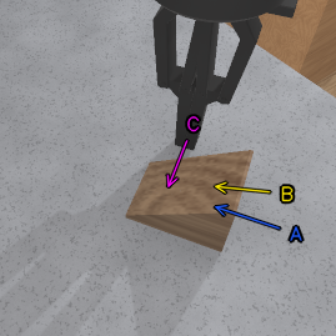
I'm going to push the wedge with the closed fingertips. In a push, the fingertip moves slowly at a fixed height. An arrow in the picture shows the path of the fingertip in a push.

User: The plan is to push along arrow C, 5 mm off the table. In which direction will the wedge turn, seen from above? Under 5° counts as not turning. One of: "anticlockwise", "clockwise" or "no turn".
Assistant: anticlockwise
